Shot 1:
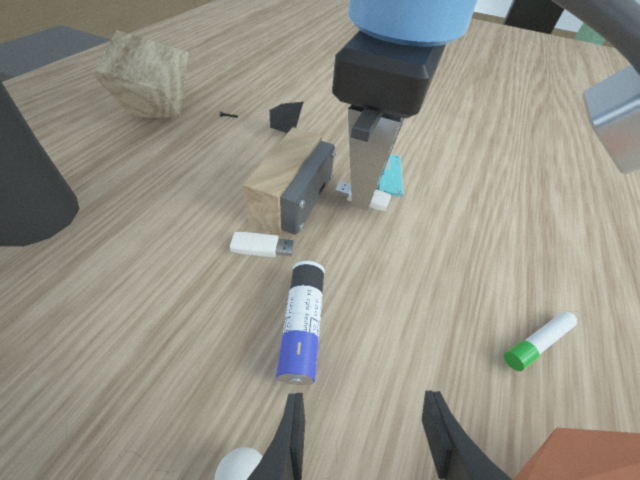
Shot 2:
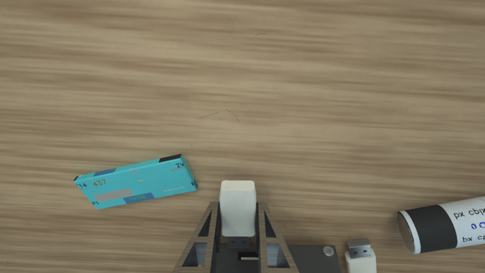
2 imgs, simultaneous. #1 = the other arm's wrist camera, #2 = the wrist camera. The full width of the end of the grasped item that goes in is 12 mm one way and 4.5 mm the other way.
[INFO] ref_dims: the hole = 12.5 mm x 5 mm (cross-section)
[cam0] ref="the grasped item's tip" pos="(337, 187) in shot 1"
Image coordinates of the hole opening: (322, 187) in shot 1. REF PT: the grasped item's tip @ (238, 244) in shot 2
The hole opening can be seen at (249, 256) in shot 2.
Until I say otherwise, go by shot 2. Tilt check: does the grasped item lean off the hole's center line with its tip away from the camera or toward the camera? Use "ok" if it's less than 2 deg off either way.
ok

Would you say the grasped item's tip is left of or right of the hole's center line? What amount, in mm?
left, 5.9 mm

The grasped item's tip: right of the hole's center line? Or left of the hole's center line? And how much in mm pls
left, 5.9 mm

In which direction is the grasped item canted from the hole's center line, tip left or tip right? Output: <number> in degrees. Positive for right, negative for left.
0

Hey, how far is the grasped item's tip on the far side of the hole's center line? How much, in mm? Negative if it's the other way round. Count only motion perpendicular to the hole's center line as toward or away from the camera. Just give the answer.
-0.4

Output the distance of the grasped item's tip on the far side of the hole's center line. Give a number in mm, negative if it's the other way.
-0.4

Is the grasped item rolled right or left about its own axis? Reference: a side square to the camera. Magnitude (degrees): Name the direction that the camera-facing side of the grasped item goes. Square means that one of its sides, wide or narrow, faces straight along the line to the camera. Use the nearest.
left, 2 deg
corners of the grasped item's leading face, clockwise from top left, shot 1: (339, 180), (339, 184), (334, 193), (335, 189)
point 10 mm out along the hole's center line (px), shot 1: (333, 191)
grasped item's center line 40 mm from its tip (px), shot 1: (383, 201)
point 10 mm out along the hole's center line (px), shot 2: (249, 245)
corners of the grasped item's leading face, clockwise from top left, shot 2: (227, 241), (250, 241), (250, 248), (227, 248)
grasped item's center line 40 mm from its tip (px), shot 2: (237, 192)
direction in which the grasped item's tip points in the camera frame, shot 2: [0.00, 0.82, 0.58]
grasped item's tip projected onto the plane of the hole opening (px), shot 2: (239, 256)
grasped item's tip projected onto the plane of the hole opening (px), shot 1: (324, 183)

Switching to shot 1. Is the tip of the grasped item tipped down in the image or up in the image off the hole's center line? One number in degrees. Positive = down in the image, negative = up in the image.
0
